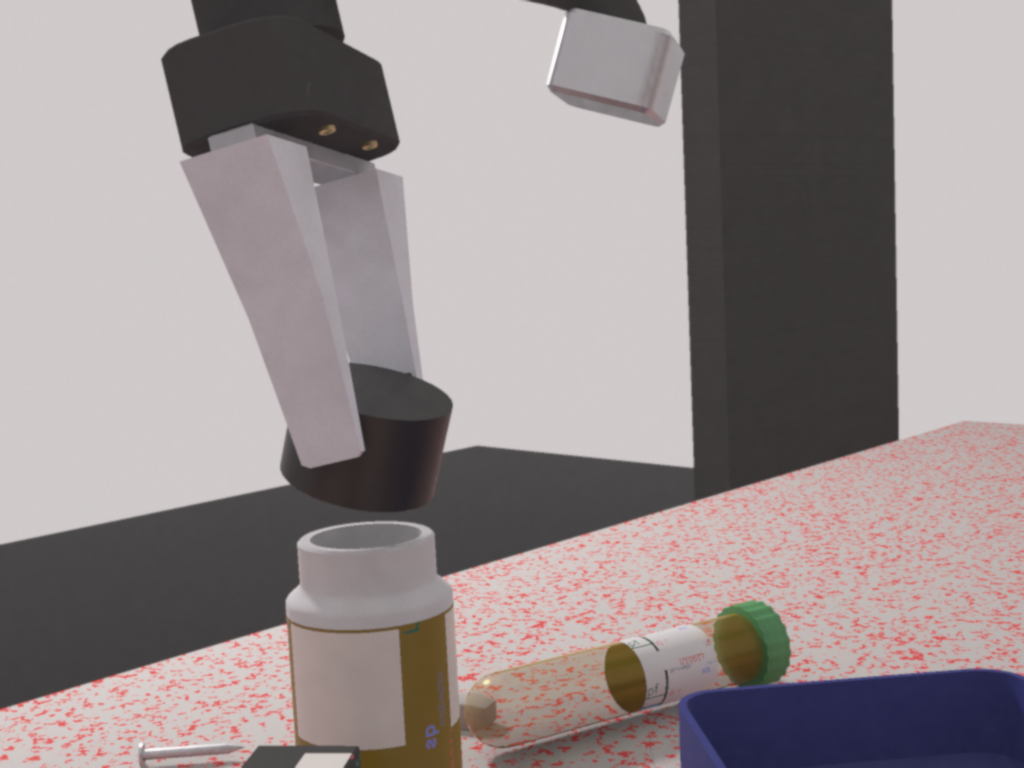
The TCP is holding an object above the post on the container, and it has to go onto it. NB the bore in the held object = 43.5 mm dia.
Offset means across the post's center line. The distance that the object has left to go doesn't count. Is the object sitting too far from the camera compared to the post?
No

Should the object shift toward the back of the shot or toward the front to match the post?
Toward the back

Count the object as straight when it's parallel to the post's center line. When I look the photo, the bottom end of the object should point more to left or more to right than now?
right

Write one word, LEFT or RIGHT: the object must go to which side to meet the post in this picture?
RIGHT

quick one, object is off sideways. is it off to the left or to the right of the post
to the left

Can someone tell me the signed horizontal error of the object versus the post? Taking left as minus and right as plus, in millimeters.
-1.5 mm

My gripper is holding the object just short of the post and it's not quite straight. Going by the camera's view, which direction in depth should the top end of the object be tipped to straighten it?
Away from the camera

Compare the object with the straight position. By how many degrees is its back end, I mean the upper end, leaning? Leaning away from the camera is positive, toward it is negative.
-12.9°
